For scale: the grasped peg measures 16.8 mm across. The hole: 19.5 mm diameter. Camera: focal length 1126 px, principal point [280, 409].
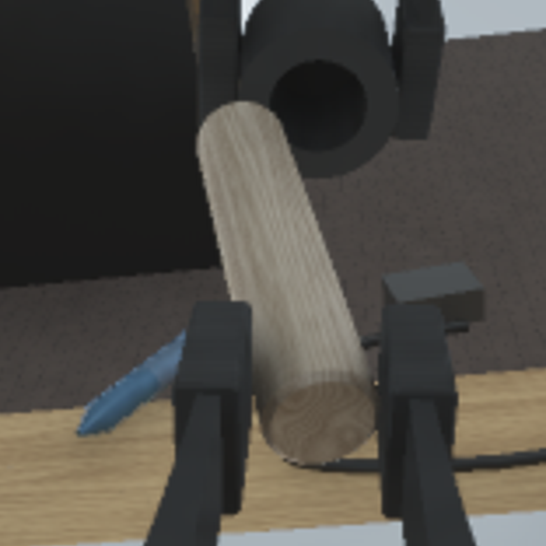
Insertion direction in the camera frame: [0.00, -0.66, 0.76]
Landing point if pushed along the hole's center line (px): [241, 115]
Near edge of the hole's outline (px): [319, 60]
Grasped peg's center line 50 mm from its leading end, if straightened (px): [231, 290]
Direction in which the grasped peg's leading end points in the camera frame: [-0.16, -0.63, 0.76]
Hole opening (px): [318, 107]
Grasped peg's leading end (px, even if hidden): [240, 140]

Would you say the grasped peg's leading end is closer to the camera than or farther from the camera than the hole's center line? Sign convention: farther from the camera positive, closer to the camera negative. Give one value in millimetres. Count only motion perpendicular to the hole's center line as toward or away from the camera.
1.8

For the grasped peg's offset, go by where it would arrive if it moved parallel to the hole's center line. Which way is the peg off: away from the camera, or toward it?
away
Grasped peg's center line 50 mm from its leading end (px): [282, 283]
